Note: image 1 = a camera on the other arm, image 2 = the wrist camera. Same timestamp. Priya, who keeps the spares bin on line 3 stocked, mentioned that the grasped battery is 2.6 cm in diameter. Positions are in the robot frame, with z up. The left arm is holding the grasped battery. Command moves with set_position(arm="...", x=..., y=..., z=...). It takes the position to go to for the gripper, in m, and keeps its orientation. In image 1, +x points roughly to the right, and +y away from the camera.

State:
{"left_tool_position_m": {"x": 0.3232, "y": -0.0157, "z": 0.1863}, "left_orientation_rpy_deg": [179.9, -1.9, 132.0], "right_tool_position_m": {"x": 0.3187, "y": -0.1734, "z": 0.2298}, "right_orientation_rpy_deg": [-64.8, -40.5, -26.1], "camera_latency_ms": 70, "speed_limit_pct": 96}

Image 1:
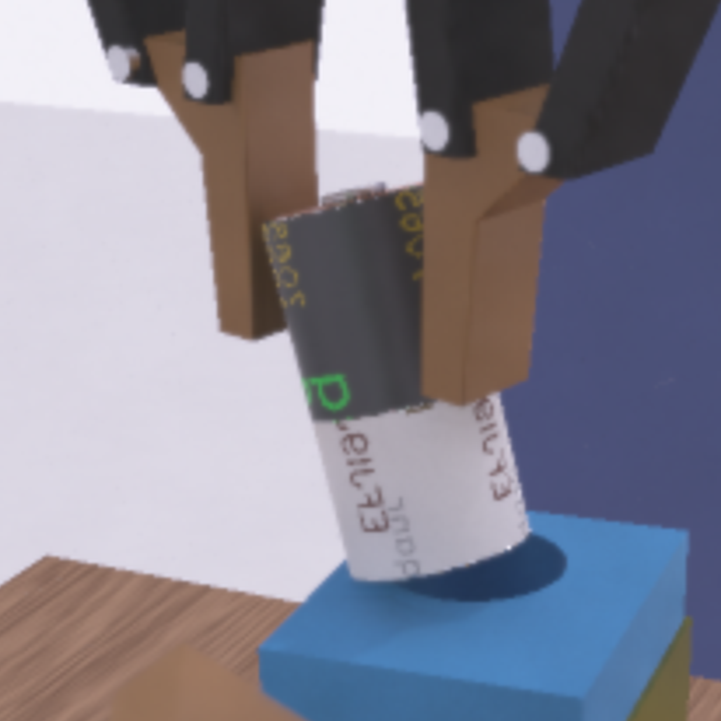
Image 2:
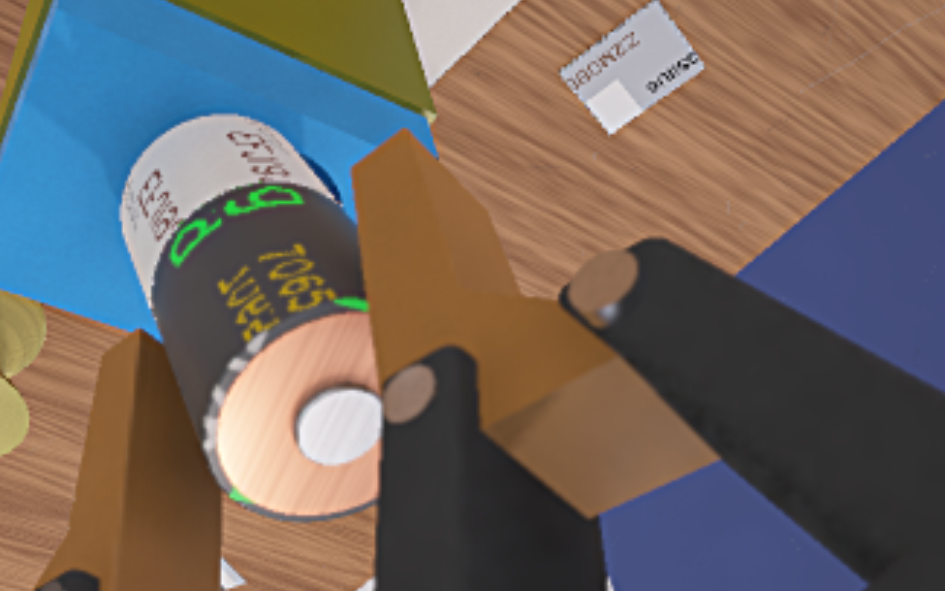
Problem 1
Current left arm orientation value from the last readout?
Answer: [179.9, -1.9, 132.0]

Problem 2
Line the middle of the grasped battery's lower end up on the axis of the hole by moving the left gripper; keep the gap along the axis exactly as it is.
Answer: set_position(arm="left", x=0.3289, y=-0.0110, z=0.1863)

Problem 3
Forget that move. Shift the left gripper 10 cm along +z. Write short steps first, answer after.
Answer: Now at {"x": 0.3232, "y": -0.0157, "z": 0.1863}
Move by {"x": 0.0000, "y": 0.0000, "z": 0.1000}
x: 0.3232 + 0.0000 = 0.3232
y: -0.0157 + 0.0000 = -0.0157
z: 0.1863 + 0.1000 = 0.2863
Answer: set_position(arm="left", x=0.3232, y=-0.0157, z=0.2863)
